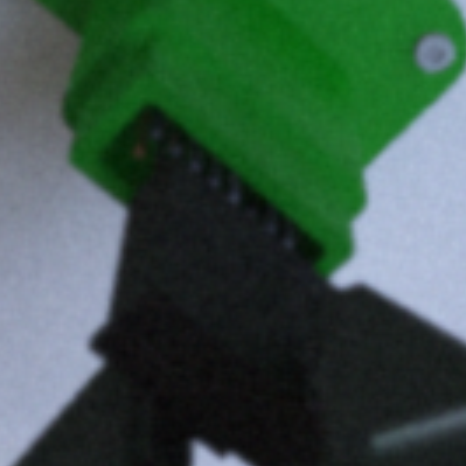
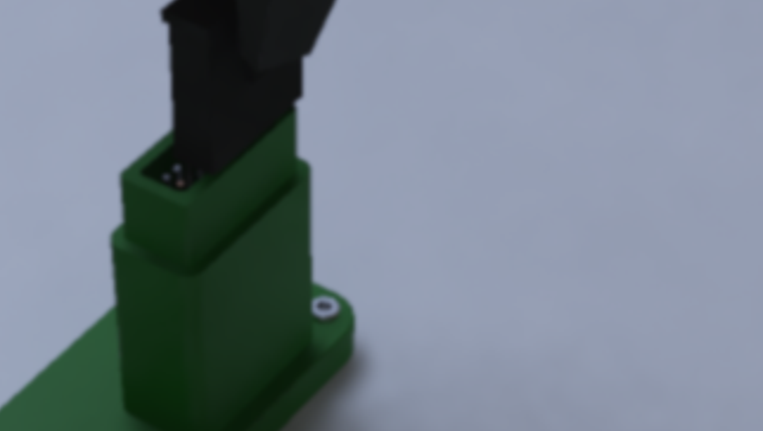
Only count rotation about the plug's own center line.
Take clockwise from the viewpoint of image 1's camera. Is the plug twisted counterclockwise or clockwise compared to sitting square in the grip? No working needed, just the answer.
Counterclockwise
